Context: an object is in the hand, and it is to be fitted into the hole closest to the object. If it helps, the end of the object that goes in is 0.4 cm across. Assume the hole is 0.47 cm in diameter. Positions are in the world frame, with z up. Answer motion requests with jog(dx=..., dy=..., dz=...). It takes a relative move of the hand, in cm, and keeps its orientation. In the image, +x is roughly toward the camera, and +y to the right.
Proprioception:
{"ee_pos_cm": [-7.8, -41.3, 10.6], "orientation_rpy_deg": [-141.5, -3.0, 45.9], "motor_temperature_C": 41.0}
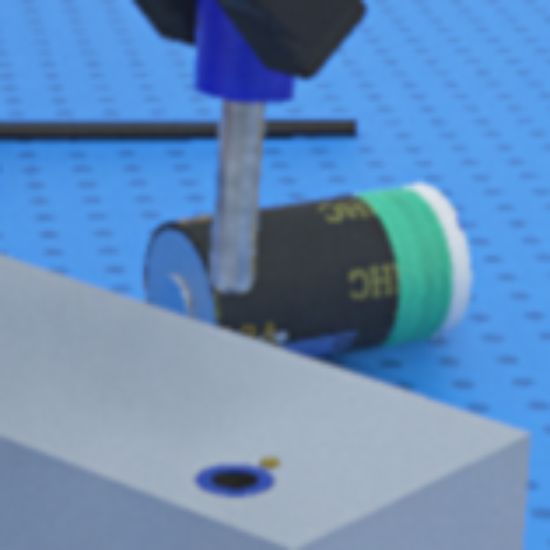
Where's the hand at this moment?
[-7.8, -41.3, 10.6]
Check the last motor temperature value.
41.0 C
